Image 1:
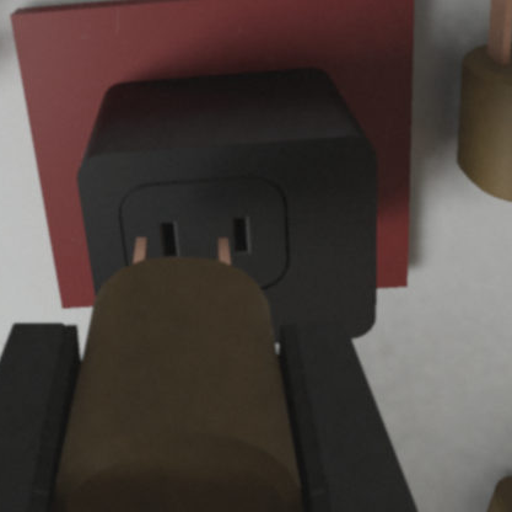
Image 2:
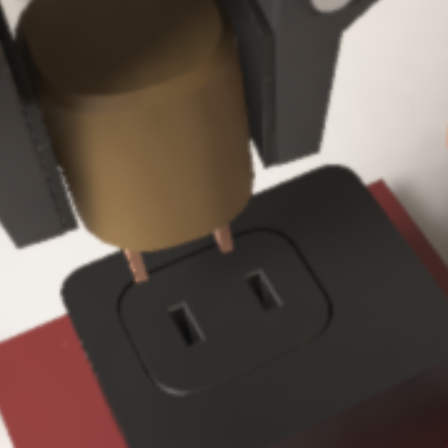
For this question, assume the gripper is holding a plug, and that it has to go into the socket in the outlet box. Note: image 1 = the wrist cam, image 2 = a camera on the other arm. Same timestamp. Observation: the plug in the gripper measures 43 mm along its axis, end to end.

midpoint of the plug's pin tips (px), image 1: (182, 253)
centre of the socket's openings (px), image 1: (205, 238)
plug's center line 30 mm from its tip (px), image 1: (179, 422)
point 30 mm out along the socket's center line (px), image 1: (211, 378)
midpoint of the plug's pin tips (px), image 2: (179, 251)
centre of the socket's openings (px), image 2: (224, 307)
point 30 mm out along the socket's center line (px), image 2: (197, 177)
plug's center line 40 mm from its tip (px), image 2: (126, 41)
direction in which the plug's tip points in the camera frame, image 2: [0.02, 0.57, 0.82]
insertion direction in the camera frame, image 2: [0.02, 0.57, 0.82]
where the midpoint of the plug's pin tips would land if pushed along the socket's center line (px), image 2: (189, 292)
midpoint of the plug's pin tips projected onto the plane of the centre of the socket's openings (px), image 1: (182, 215)

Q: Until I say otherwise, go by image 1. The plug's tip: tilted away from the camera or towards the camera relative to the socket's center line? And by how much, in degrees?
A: 0°

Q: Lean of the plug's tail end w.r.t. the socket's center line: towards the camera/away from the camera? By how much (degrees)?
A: 0°

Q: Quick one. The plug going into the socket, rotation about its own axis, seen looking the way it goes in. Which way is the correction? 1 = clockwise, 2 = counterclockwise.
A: 2

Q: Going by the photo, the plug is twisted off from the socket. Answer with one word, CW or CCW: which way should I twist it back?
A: CCW

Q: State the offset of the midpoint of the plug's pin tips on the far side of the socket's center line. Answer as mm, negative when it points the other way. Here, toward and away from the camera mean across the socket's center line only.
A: -5

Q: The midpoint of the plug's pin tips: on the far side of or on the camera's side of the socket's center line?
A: camera's side
